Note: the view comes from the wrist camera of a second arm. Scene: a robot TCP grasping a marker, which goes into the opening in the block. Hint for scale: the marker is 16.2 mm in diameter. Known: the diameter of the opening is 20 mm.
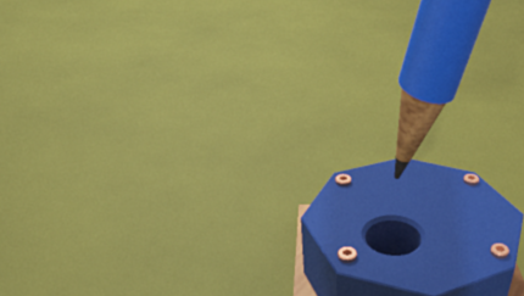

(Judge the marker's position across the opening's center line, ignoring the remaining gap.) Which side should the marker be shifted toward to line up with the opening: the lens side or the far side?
the far side

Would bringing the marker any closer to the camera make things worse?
Yes

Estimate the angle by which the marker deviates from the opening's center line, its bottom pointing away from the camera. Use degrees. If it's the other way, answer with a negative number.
5

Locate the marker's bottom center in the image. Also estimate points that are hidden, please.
(396, 177)

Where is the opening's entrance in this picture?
(393, 234)

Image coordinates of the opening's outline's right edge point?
(421, 236)

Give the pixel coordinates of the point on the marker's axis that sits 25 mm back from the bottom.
(419, 110)

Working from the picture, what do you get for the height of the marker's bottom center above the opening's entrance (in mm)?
28

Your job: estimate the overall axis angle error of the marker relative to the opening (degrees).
12
